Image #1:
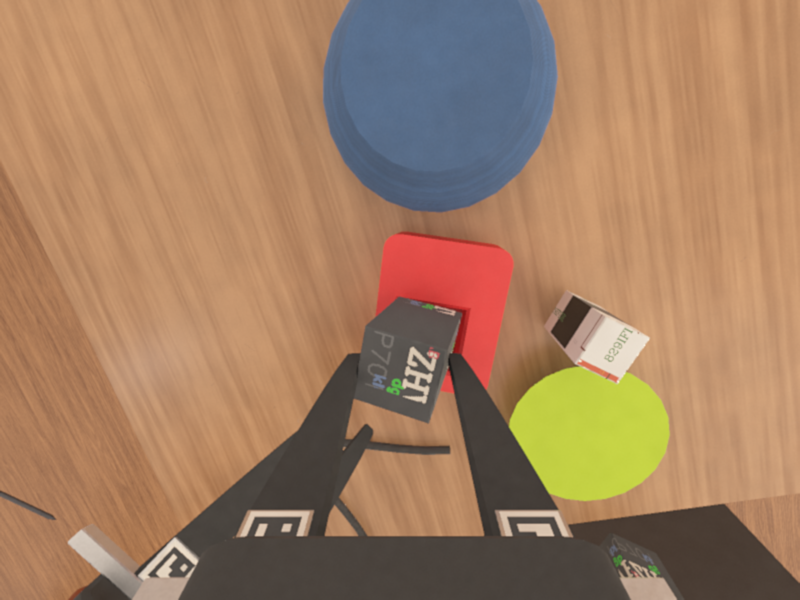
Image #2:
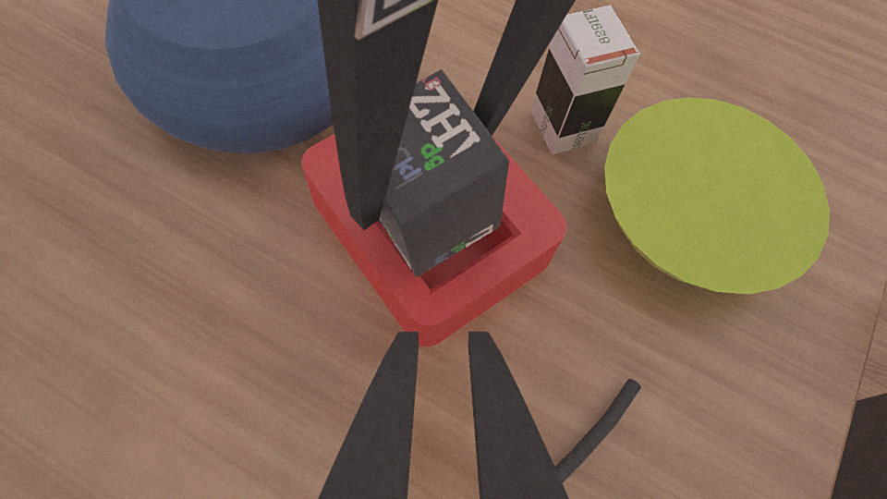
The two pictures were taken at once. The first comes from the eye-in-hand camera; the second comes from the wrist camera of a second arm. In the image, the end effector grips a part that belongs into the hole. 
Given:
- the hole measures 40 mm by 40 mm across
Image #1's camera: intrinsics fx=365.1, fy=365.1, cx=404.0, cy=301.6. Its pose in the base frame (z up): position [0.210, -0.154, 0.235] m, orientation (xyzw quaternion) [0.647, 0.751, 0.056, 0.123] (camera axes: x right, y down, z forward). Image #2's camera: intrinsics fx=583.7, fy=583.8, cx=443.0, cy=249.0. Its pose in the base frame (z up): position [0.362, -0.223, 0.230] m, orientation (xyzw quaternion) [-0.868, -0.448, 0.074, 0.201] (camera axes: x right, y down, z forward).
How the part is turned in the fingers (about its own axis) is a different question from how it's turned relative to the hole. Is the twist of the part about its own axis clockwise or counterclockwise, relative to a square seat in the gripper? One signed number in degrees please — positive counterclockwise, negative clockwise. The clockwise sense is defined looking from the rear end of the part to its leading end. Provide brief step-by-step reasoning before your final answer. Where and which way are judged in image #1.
Across its leading end, its midline runs from [394, 325] to [453, 342]
Square in the fingers, that would run from [394, 331] to [454, 336]
So it's rolled about 12° clockwise
So: -12
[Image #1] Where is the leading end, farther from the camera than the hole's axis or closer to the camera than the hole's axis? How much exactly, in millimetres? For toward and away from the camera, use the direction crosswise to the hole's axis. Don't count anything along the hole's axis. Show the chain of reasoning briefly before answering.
Image #1: leading end at [423, 333], hole at [427, 337]
Image #2: leading end at [432, 213], hole at [442, 220]
Let g be the gap along the axis, d the offset away from image #1's camera, and s the offset to the right in image #1
s ≈ -2.5 mm
In image #1 it looks -1.8 mm out along the axis: 0.34 g + 0.94 d + 0.02 s = -1.8
In image #2 it looks 2.2 mm out along the axis: 0.46 g - 0.67 d + 0.58 s = 2.2
Solving: g = 3.4 mm, d = -3.1 mm
So: 3.1 mm closer
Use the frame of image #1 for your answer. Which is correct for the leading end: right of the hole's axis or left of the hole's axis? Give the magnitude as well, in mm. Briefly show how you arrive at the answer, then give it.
Leading end at [423, 333], hole at [427, 337]
Gap along the axis ≈ 3.4 mm
Pushed straight in, it lands at [423, 331]
Its miss has a component of 4.2 px left
Scale that way ≈ 1.69 px/mm
Offset = 4.2 / 1.69 = 2.5 mm
So: 2.5 mm left
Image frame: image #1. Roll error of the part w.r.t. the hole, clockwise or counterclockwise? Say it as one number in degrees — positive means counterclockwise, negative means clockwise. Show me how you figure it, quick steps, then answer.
Across its leading end, its midline runs from [394, 325] to [453, 342]
Matched to the hole, that would run from [394, 327] to [453, 340]
So it's rolled about 4° clockwise
So: -4
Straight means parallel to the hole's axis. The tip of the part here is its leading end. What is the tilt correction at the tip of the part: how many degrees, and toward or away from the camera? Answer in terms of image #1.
2° away from the camera
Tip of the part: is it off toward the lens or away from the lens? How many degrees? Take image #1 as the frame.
Toward the lens, 2°
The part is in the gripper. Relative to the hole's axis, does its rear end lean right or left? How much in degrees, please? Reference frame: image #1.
8° left
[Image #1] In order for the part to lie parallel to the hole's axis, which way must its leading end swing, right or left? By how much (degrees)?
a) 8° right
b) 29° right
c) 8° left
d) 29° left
c
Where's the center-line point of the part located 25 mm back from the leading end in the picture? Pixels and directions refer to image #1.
[413, 349]
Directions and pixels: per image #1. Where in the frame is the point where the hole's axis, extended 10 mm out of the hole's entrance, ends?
[426, 343]
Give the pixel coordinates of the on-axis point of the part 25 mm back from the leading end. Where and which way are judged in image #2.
[428, 186]
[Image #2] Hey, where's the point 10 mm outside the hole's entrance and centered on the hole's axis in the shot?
[443, 208]
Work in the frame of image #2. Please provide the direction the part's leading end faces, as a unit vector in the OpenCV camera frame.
[0.04, 0.31, 0.95]
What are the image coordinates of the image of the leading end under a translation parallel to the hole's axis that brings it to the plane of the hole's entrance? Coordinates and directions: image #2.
[432, 217]
